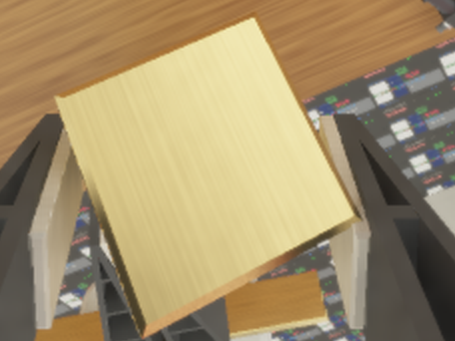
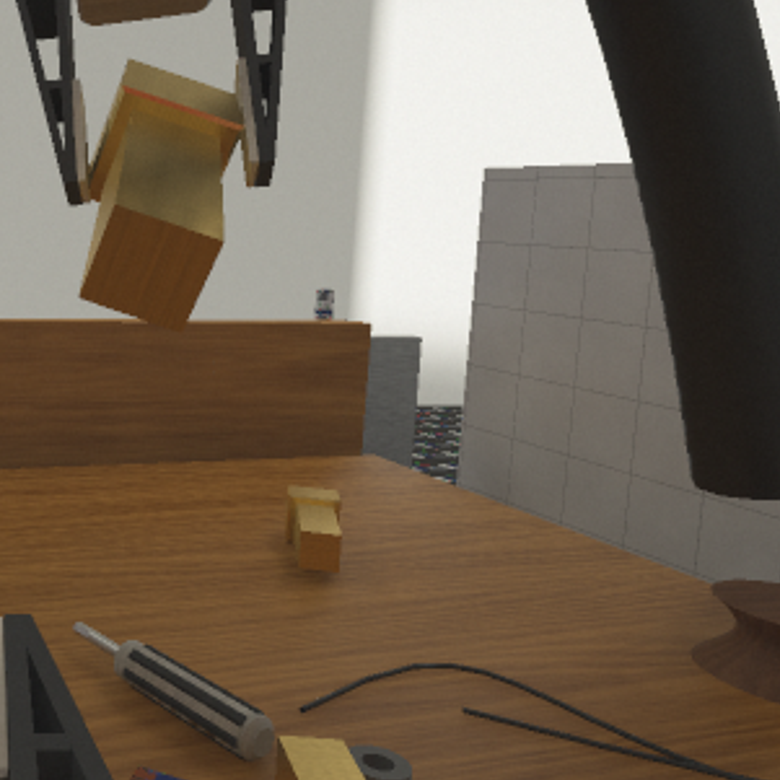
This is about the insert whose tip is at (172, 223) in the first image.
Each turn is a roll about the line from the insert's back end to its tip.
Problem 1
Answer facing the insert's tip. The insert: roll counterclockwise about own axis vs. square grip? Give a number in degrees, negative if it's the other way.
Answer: -24.8
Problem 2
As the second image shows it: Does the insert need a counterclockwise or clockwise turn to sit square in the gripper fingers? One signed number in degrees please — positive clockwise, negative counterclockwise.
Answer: -24.8
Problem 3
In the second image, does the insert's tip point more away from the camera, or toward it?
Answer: toward
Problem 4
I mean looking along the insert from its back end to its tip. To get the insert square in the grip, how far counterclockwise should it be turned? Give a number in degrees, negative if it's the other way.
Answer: -24.8
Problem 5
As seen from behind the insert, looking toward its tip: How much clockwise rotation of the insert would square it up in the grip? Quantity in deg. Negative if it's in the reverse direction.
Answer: 24.8
